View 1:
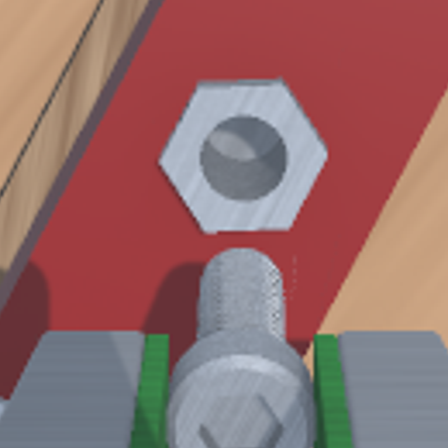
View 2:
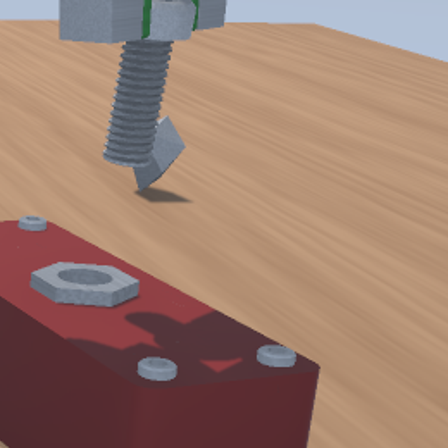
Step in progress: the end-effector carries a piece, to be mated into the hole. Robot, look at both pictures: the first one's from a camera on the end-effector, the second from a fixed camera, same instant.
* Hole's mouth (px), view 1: (243, 158)
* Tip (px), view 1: (241, 284)
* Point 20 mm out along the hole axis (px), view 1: (244, 224)
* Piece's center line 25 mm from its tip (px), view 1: (241, 427)
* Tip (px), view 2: (126, 160)
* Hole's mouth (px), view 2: (85, 276)
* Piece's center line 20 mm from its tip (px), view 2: (149, 33)
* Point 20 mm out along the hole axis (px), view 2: (96, 158)
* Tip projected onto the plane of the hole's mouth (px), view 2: (113, 284)
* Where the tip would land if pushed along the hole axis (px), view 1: (241, 210)
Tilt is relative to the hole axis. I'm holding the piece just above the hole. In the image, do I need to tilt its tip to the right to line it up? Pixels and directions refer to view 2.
Yes
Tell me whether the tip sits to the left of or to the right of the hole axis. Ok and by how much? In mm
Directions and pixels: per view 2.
Right, 4.7 mm
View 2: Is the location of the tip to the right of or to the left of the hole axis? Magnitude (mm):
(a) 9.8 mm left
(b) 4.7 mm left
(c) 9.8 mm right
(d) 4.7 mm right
d
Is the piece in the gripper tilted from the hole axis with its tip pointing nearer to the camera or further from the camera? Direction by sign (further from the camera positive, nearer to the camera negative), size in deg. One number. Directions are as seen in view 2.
3
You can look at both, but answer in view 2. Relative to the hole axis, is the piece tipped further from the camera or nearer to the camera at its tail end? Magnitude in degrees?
Nearer, 3°
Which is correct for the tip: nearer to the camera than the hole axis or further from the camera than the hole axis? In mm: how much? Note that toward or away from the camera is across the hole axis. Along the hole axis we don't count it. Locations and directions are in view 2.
Nearer, 3.2 mm
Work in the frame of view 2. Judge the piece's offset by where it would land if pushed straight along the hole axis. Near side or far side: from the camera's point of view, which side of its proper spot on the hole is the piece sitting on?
Near side
